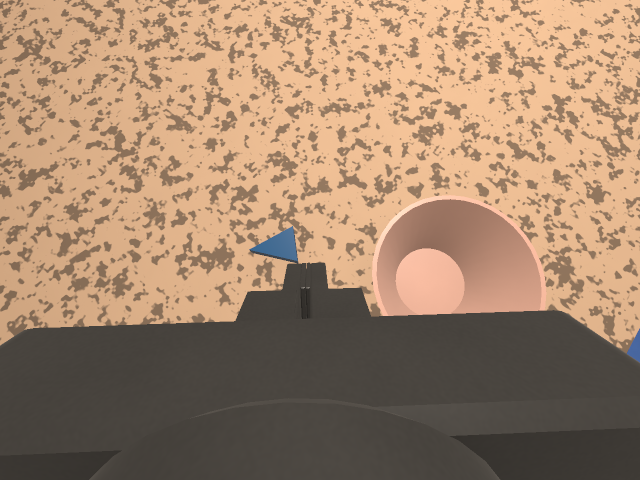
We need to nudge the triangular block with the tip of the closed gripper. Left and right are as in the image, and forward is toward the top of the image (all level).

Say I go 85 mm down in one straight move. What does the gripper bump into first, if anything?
Nothing
